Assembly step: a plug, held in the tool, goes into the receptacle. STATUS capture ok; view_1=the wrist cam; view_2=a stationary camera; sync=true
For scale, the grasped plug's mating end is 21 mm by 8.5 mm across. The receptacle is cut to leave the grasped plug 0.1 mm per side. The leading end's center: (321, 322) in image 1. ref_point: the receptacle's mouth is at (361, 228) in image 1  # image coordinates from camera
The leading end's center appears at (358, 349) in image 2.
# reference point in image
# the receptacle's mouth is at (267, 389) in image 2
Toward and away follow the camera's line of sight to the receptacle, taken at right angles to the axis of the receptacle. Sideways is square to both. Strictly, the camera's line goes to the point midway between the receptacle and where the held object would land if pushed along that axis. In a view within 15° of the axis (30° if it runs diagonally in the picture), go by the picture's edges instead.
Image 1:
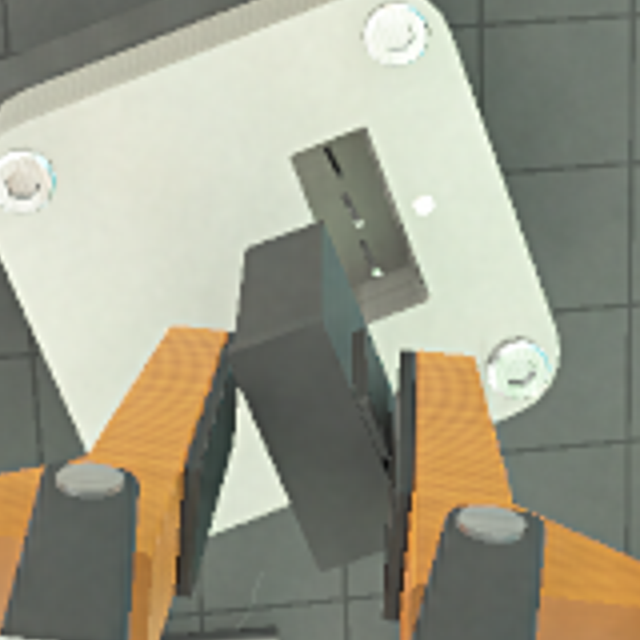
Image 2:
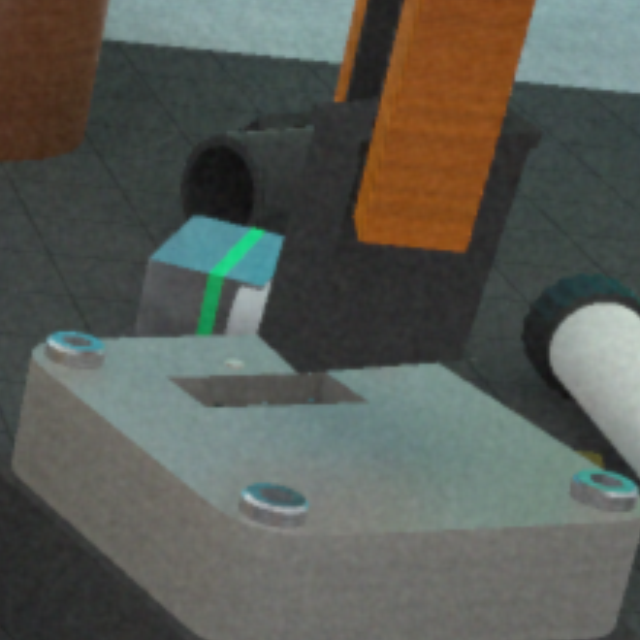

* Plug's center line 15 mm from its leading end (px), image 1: (321, 384)
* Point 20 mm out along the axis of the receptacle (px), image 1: (394, 296)
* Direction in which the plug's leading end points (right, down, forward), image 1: [0.02, -0.26, 0.97]
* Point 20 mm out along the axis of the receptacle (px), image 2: (304, 223)
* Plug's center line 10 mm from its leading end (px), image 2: (382, 269)
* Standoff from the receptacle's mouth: 8 mm
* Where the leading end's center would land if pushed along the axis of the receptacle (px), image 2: (342, 415)
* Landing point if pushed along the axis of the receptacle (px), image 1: (311, 294)
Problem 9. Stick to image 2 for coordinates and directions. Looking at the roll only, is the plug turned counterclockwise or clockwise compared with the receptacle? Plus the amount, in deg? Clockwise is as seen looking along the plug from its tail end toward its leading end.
1° counterclockwise
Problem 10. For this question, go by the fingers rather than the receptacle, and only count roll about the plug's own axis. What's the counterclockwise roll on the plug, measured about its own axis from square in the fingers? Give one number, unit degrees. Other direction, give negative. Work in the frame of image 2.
26
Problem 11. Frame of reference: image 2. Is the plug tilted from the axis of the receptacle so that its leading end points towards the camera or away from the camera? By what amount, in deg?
8° away
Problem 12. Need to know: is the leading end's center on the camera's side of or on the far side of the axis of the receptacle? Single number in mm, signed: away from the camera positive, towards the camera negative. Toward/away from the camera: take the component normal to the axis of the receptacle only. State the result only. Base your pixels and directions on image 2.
-3
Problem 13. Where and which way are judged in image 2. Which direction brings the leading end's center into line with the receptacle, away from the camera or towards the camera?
Away
